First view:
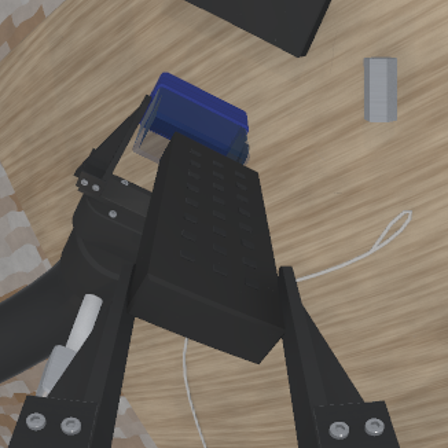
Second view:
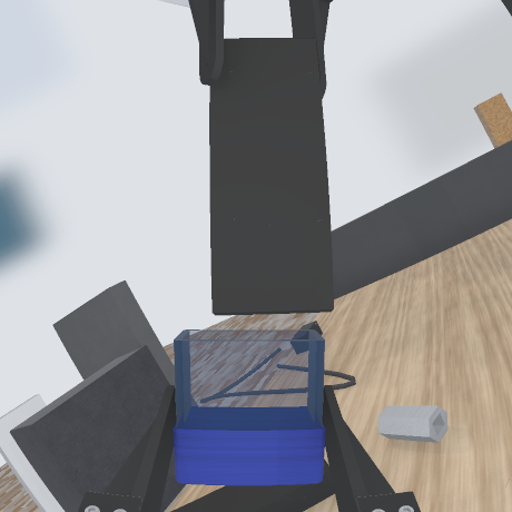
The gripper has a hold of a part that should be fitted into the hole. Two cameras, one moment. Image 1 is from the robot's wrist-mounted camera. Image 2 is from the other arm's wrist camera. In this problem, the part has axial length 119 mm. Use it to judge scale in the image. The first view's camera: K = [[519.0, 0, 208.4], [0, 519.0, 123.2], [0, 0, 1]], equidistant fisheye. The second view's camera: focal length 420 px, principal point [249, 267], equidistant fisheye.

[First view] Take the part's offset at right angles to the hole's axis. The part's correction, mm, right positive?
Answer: -10 mm
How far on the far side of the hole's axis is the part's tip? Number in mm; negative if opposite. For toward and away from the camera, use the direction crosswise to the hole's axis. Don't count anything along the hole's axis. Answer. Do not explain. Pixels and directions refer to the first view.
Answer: +1
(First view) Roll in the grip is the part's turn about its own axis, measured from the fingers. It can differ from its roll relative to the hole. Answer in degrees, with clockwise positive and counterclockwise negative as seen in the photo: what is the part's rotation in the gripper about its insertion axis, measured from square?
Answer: +27°
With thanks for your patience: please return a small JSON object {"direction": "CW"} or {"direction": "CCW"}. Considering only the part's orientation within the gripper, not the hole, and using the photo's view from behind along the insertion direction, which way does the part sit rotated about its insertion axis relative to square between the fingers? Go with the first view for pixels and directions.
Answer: {"direction": "CW"}
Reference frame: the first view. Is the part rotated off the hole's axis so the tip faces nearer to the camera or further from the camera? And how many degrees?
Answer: further, 4°
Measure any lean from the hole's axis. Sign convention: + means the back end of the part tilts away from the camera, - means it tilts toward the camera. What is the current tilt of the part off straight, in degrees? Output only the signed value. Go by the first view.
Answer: -4
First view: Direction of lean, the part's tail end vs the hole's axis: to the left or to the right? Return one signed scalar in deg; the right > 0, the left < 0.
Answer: 0
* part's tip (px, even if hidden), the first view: [209, 164]
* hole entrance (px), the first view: [190, 154]
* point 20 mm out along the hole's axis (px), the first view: [189, 173]
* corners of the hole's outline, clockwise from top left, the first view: [155, 116], [243, 159], [224, 189], [138, 148]
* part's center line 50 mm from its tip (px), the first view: [208, 213]
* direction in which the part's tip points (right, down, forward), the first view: [0.01, -0.33, 0.94]
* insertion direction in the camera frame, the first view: [0.02, -0.40, 0.92]
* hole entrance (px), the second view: [249, 335]
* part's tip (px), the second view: [272, 313]
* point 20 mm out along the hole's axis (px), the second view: [249, 284]
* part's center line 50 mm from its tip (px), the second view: [268, 189]
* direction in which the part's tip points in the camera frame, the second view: [0.03, 1.00, -0.06]
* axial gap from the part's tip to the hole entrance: 8 mm
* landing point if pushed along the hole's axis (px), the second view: [272, 333]
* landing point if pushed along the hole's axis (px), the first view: [209, 157]
